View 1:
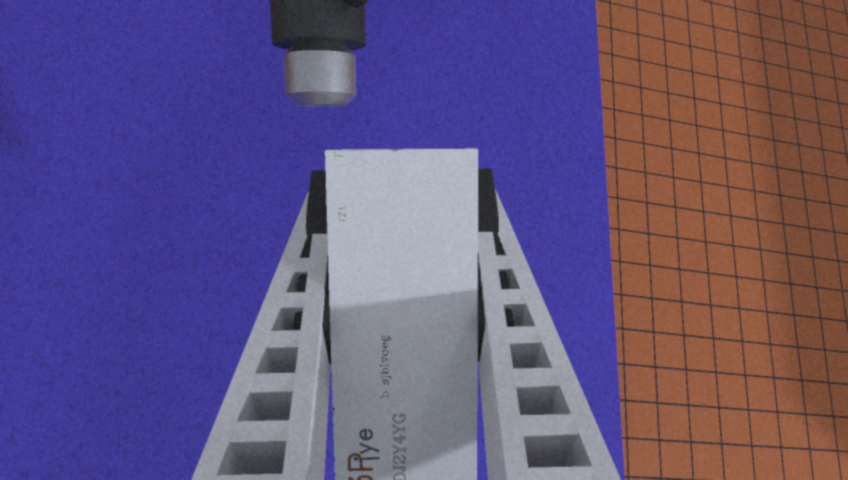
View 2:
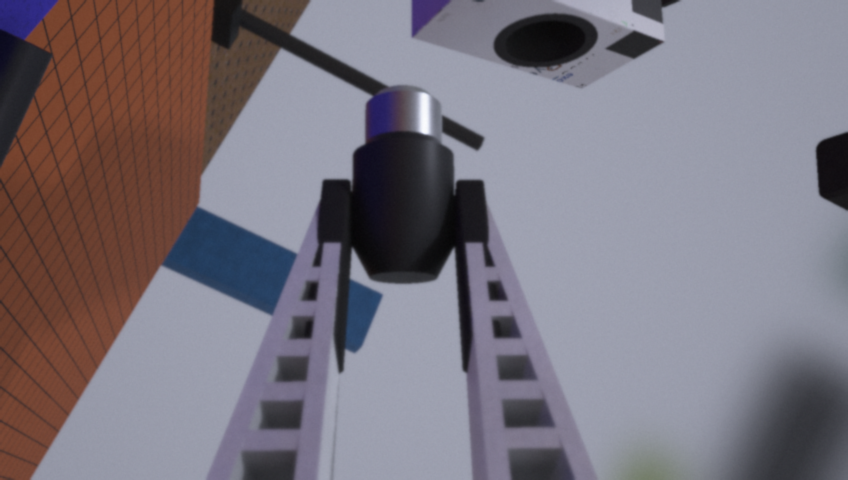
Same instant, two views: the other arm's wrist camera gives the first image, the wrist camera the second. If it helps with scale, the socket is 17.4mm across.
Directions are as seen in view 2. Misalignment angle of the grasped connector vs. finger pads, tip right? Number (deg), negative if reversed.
0

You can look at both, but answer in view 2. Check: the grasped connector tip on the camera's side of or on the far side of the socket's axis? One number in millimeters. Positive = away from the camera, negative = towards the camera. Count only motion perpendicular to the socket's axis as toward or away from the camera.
+1.3

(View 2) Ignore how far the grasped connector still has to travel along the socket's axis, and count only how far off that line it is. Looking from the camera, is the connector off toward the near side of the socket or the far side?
Far side

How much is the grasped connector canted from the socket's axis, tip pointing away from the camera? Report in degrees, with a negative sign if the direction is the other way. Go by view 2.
0

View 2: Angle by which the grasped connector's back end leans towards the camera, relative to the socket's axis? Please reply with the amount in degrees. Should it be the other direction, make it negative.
0

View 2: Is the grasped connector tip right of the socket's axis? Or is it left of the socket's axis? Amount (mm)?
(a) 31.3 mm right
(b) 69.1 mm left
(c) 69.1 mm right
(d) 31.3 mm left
d

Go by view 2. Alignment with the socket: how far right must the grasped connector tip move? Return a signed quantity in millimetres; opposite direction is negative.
+31.3
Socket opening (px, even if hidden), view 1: (401, 150)
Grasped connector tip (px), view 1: (321, 105)
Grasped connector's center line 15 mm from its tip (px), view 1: (319, 40)
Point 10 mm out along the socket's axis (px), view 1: (400, 100)
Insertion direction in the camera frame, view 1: [0.01, 0.99, 0.14]
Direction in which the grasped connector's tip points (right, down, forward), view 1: [0.01, 0.99, 0.14]
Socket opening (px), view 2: (544, 42)
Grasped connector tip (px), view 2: (403, 97)
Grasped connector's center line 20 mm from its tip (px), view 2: (403, 183)
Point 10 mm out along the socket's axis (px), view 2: (547, 84)
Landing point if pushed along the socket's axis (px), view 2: (403, 52)
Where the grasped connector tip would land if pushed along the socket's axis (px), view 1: (322, 151)

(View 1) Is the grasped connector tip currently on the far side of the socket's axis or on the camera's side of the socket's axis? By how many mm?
26.1 mm to the far side

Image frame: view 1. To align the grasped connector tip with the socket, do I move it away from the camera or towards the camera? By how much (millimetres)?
26.1 mm towards

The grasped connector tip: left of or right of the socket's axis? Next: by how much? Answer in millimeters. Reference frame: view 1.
17.3 mm left
